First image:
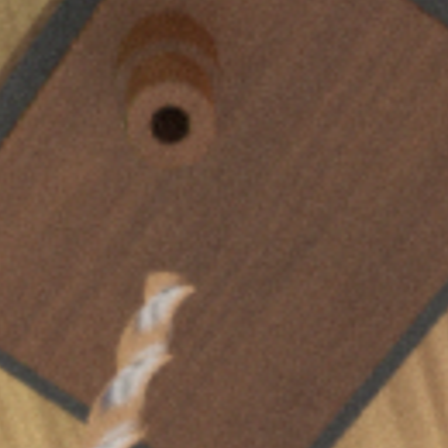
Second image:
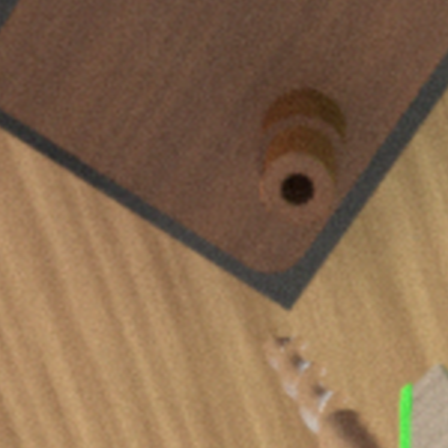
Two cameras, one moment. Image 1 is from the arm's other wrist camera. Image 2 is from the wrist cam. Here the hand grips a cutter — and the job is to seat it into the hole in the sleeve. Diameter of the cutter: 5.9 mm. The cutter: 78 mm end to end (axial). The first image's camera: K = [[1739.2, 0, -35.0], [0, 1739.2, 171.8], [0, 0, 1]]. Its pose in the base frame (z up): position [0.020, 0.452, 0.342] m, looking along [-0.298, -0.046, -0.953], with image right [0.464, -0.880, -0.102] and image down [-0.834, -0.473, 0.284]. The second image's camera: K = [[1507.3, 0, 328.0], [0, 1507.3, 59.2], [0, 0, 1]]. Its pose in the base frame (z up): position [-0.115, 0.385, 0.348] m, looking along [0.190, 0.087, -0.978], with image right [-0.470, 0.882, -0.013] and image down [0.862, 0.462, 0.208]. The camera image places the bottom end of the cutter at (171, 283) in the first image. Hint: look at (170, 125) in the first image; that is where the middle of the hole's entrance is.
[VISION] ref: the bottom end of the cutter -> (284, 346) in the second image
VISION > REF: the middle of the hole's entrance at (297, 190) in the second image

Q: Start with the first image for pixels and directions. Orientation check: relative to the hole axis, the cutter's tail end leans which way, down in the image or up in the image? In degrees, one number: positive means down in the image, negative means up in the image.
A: 10
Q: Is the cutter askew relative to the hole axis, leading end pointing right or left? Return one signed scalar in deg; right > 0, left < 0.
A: 11
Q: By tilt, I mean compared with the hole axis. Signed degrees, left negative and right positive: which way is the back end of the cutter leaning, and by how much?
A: -11°
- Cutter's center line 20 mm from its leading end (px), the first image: (135, 377)
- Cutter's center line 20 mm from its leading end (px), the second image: (308, 382)
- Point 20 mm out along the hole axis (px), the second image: (293, 224)
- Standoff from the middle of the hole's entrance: 71.6 mm
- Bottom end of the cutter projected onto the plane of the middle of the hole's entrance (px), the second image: (300, 192)
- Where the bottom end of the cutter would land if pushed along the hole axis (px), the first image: (166, 122)
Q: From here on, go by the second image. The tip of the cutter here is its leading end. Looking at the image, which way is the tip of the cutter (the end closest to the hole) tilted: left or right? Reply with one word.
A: left
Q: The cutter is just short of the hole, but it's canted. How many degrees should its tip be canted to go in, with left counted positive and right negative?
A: -10°
